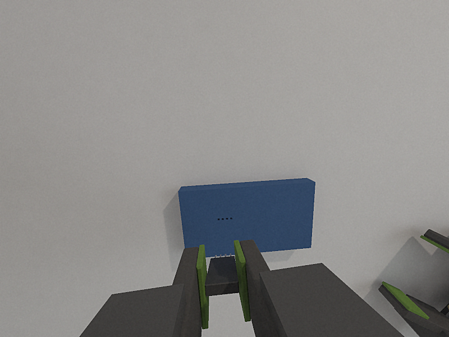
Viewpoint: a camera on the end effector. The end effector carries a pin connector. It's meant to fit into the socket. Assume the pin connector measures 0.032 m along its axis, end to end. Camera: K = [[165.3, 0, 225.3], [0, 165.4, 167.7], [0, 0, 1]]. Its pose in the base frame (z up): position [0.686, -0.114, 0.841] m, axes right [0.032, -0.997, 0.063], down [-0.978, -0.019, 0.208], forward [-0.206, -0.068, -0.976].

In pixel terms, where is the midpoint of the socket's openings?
(224, 219)

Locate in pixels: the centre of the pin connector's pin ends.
(223, 254)

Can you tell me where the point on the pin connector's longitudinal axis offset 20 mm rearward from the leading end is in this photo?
(222, 272)

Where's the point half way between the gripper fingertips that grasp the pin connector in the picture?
(221, 266)

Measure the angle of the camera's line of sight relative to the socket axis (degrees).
29

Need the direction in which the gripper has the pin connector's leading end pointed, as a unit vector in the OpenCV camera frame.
[0.00, 0.17, 0.99]

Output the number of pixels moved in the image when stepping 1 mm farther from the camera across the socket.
1.5

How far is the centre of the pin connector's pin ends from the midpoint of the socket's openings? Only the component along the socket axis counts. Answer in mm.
17.6 mm

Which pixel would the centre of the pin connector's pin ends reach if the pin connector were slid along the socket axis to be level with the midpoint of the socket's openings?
(221, 234)

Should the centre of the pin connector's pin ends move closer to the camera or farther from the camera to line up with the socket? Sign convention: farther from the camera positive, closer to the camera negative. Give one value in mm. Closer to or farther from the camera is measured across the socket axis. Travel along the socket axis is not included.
-10.2

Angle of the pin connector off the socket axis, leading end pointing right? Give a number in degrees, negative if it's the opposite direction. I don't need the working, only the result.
+2

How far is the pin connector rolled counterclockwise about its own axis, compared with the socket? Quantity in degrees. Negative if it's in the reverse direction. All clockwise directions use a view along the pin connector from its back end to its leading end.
+2

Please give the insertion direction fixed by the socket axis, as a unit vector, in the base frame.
[0.00, 0.00, -1.00]

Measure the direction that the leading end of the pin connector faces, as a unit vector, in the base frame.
[-0.37, -0.07, -0.93]

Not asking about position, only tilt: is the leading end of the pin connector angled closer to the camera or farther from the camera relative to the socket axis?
Farther

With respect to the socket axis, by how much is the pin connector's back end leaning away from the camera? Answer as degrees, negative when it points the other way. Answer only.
-22

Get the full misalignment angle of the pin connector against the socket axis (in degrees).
22
